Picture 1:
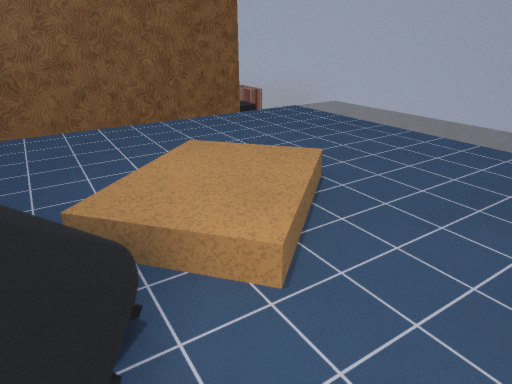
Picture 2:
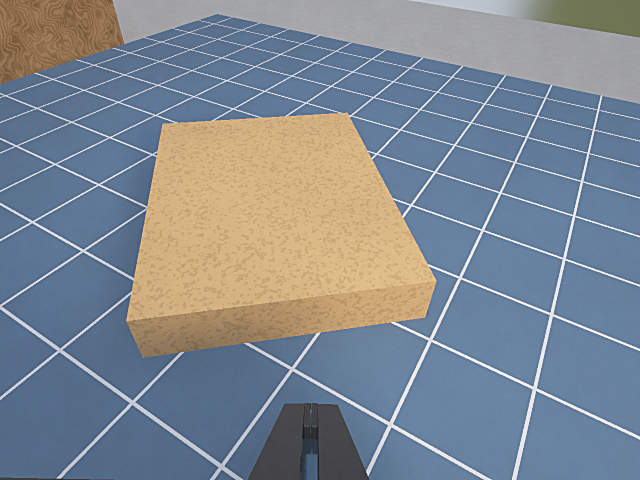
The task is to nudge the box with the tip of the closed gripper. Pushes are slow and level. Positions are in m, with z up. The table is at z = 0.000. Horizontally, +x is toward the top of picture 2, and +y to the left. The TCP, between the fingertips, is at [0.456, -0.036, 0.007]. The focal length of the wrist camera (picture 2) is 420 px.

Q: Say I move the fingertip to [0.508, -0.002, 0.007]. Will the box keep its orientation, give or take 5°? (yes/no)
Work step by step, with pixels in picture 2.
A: The push goes from [311, 408] to [233, 291].
In picture 2, it goes mostly up.
The center of mass is at [271, 203]. Projected to the push's height, it's at [271, 211].
The push's line passes left of the center of mass.
Pushing up, left of the center of mass, turns it clockwise.
Answer: no
